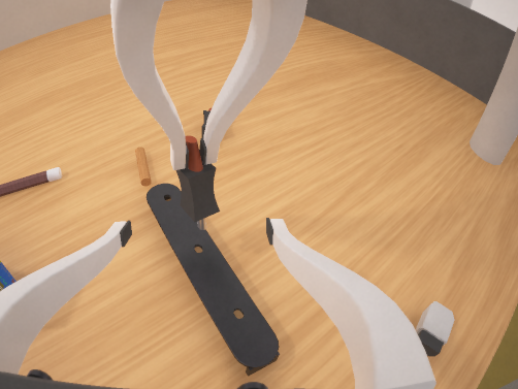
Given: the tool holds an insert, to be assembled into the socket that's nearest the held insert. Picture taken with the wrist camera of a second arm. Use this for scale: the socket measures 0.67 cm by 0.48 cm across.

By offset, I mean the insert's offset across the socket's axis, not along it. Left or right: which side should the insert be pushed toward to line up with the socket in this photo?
left

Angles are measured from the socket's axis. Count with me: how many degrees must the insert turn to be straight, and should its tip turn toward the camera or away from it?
8 degrees, away from the camera.

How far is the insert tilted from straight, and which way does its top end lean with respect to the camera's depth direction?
8 degrees, top end away from the camera

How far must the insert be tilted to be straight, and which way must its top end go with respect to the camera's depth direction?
8 degrees, top end toward the camera

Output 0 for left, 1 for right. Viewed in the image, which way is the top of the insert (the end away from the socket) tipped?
0

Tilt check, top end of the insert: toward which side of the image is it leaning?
Left

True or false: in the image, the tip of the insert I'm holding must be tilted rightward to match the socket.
False

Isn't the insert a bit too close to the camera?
No
